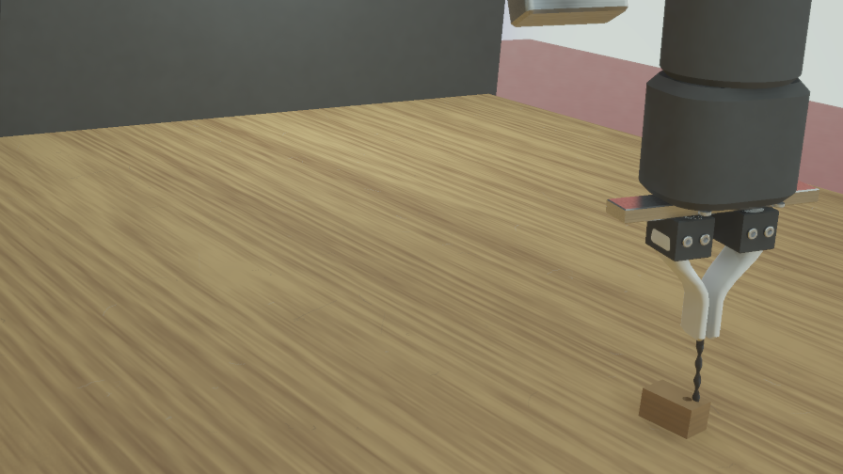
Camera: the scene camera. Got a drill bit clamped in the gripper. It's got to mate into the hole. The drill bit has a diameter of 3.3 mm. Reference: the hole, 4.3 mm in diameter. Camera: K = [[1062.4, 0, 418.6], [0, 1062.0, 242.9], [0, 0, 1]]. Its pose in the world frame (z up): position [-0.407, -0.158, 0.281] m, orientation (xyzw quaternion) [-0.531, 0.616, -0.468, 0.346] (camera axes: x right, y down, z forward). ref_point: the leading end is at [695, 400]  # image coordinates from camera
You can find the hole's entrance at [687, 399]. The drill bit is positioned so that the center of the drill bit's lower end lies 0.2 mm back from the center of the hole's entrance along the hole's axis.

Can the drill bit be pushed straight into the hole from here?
Not yet. Tilt the drill bit's upper end 5° right and 3° away from the camera, pivoting on its leading end. Shift the drill bit 3.7 mm left. Then guide it straight in.
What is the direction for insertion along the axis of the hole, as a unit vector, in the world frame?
[0.00, 0.00, -1.00]
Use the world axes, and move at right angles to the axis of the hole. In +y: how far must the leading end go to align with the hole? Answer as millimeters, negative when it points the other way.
3.0
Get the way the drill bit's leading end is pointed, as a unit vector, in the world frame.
[0.01, -0.10, -0.99]
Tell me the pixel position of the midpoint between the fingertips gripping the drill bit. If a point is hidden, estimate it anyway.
[699, 334]
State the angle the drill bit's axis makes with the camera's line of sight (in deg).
61°
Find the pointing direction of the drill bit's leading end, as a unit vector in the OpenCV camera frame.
[0.02, 0.93, 0.35]
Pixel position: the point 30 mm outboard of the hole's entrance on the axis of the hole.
[697, 336]
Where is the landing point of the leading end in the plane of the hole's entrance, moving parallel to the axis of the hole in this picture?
[695, 401]
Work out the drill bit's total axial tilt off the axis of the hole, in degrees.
6°
